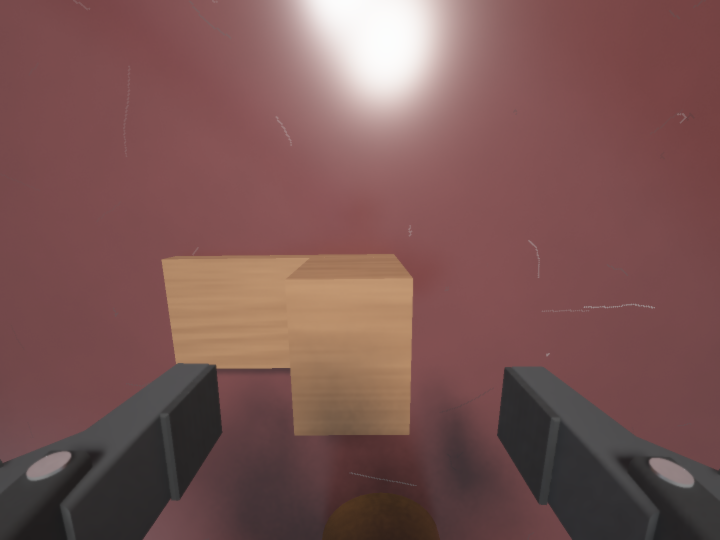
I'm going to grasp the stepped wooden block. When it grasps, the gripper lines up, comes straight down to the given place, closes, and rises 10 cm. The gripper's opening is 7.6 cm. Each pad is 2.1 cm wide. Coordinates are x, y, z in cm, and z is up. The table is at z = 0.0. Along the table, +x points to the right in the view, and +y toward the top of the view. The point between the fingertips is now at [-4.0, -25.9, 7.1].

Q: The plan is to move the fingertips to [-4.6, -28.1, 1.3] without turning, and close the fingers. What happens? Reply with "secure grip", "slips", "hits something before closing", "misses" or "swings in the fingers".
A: secure grip

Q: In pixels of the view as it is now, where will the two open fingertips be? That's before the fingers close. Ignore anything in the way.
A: [269, 364] and [428, 365]
